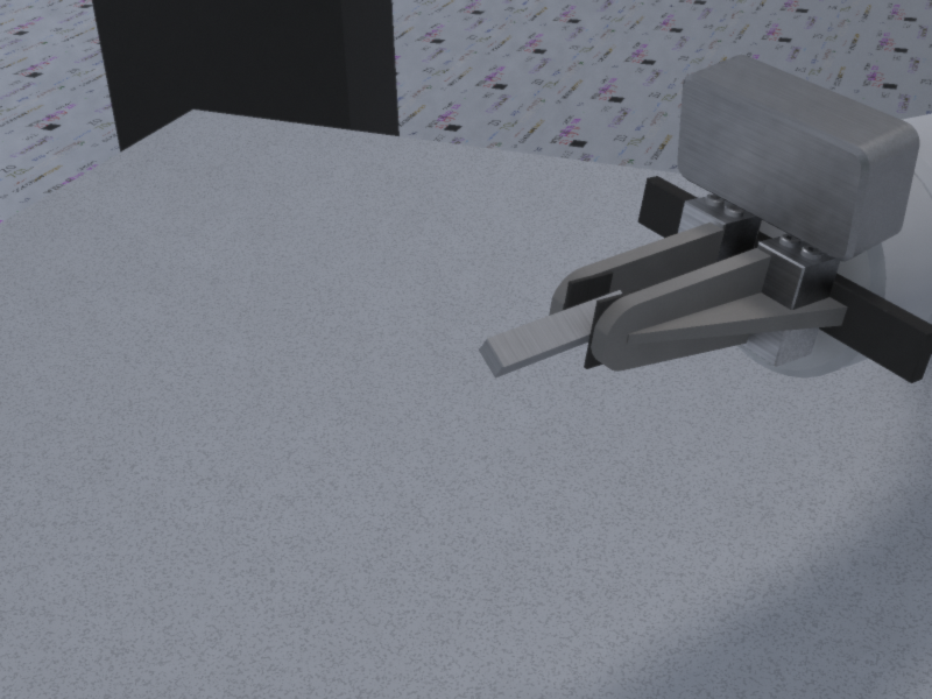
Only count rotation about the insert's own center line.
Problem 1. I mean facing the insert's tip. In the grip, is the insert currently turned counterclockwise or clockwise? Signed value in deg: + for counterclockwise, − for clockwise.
-30
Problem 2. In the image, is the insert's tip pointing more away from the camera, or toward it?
toward
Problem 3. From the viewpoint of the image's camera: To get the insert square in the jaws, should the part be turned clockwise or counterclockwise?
counterclockwise
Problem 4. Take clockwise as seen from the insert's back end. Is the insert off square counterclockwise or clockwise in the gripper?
counterclockwise
